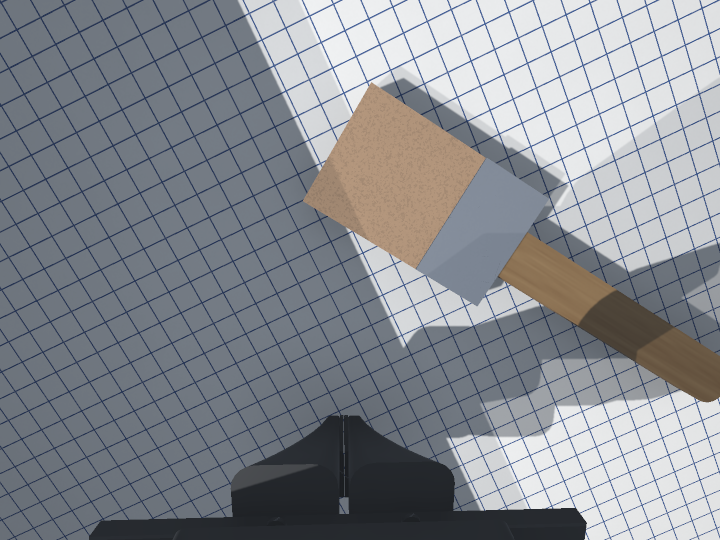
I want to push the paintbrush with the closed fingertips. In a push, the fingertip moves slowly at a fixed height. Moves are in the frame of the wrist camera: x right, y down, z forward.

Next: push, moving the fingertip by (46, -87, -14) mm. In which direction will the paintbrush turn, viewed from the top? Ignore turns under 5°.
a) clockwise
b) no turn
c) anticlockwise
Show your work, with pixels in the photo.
The push goes from (343, 435) to (473, 203).
In the photo, it goes mostly up.
The center of mass is at (502, 249).
The push's line passes left of the center of mass.
Pushing up, left of the center of mass, turns it clockwise.
Answer: a

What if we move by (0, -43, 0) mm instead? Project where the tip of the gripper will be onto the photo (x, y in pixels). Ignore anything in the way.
(343, 323)

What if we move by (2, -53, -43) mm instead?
(343, 309)

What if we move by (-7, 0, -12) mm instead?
(324, 449)

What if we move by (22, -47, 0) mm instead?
(402, 314)

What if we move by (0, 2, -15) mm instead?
(342, 458)
